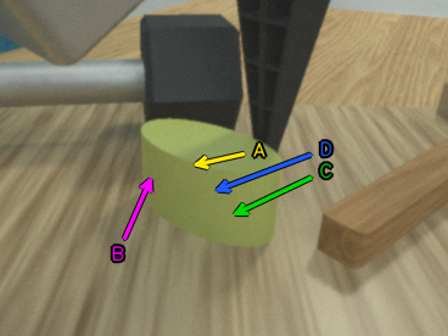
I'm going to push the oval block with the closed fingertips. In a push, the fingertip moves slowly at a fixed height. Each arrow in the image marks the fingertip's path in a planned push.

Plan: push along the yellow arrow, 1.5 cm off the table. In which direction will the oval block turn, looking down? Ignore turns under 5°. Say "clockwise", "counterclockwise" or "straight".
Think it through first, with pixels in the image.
The push goes from (243, 154) to (196, 164).
In the image, it goes mostly left.
The center of mass is at (206, 178).
The push's line passes above the center of mass.
Pushing left, above the center of mass, turns it counterclockwise.
Answer: counterclockwise
